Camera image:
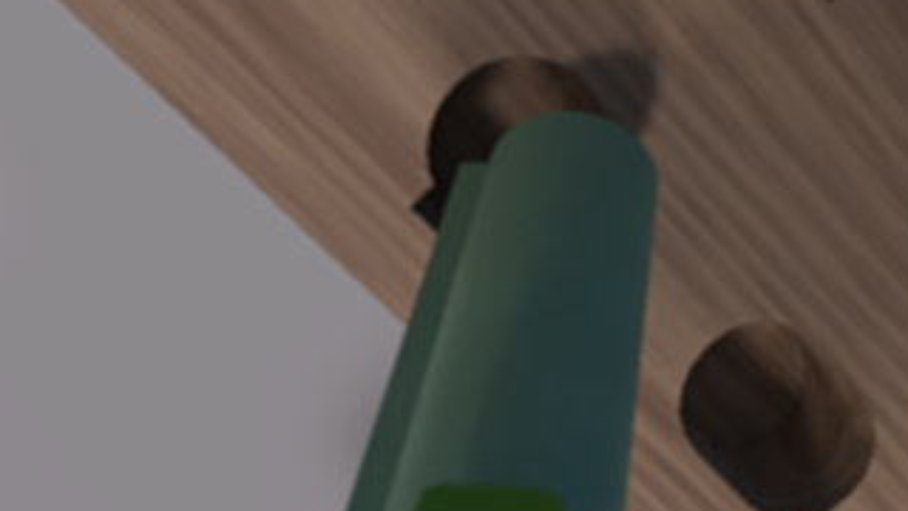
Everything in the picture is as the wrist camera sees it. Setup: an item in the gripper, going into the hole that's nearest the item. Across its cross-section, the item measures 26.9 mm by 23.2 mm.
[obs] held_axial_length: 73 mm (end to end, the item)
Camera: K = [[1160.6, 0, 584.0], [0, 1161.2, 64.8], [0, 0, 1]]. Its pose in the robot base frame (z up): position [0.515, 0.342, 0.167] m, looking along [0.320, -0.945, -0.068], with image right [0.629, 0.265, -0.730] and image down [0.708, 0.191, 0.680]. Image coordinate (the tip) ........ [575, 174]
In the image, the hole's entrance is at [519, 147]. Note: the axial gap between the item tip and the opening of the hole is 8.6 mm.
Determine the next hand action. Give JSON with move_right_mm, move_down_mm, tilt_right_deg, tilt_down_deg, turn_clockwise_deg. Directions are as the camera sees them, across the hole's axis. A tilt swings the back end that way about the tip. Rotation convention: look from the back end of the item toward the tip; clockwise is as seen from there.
{"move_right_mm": -5.9, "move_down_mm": -2.1, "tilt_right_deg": 21, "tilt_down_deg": -22, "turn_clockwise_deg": -33}
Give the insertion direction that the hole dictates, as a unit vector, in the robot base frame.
[0.00, -1.00, 0.00]
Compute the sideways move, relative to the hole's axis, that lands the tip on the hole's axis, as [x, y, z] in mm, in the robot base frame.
[-5.4, 0.0, 3.1]
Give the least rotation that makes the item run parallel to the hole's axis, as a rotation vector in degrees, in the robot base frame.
[-31, 0, 3]
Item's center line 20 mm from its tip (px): [554, 277]
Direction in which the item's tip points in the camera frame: [0.12, -0.55, 0.83]
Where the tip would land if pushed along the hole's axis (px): [559, 158]
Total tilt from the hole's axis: 31.4°
